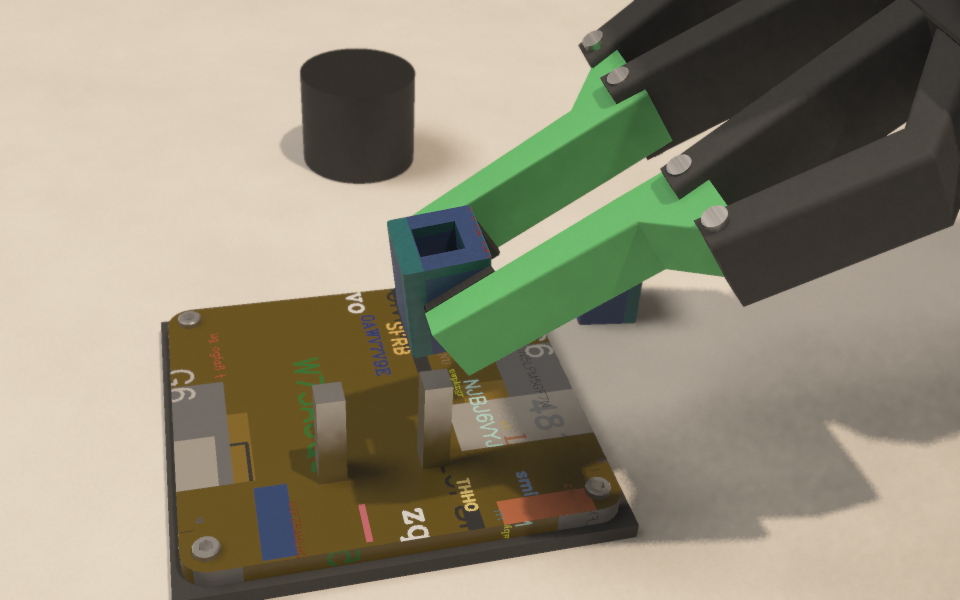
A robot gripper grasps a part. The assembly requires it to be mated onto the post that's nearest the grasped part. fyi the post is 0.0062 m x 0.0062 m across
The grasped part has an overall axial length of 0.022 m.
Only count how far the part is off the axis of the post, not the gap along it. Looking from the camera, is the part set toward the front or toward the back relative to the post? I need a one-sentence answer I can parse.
It is set toward the front.
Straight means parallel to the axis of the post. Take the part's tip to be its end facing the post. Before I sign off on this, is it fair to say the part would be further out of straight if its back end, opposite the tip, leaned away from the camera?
No
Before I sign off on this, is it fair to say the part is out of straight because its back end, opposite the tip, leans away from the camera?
No
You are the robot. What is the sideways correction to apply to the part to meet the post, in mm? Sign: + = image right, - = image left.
-1.5 mm
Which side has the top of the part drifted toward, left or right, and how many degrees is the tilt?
Left, 6°
